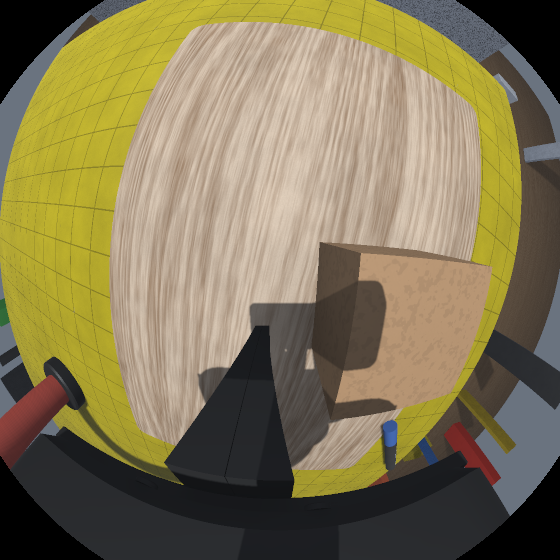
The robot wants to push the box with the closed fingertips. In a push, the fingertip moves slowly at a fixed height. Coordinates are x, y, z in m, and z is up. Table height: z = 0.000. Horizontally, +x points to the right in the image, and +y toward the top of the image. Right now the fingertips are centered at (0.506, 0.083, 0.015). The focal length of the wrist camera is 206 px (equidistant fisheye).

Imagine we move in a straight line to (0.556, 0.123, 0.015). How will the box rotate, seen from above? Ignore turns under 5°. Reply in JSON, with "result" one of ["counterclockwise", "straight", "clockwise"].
{"result": "clockwise"}

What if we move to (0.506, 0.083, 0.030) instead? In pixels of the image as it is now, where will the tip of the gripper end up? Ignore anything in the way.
(261, 350)

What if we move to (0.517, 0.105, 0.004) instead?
(280, 298)
